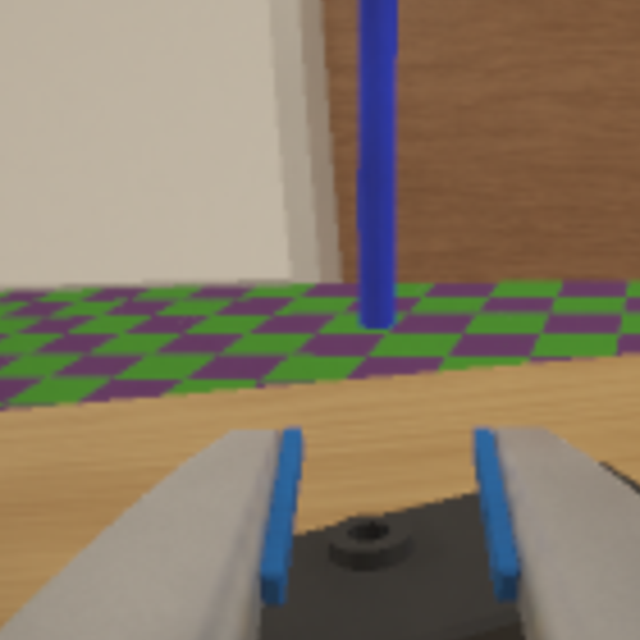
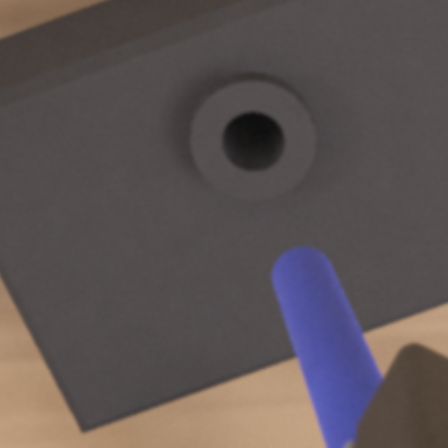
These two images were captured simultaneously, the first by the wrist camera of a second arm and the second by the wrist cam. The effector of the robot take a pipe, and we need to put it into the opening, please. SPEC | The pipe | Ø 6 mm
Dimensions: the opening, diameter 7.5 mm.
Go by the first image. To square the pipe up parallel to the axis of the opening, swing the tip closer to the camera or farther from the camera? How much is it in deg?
Farther, 7°
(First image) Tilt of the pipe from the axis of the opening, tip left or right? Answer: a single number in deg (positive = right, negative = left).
-4
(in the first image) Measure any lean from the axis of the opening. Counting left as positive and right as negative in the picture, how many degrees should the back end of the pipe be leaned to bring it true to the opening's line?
4°
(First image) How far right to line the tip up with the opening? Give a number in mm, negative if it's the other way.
-4.3
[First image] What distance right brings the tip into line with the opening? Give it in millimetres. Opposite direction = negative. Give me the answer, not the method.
-4.3
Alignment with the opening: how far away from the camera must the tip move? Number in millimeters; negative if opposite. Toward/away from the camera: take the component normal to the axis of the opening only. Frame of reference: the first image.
+1.8
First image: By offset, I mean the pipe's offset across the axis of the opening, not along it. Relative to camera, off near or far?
Near
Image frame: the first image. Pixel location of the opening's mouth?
[369, 531]
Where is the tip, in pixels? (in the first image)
[376, 325]
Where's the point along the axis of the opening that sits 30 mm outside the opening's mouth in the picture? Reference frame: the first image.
[353, 367]
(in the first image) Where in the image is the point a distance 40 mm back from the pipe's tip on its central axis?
[377, 74]
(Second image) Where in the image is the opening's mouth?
[253, 141]
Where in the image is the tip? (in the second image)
[302, 276]
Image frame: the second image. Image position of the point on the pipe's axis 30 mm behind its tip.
[342, 377]
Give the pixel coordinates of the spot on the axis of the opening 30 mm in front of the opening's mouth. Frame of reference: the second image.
[257, 235]
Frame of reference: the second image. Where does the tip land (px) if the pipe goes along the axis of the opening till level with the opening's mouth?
[290, 154]
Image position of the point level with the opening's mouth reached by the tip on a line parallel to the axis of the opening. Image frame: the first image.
[394, 533]
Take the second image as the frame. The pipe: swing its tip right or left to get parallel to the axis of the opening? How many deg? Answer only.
Right, 4°
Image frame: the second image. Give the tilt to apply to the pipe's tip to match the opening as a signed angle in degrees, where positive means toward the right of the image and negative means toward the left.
+4°
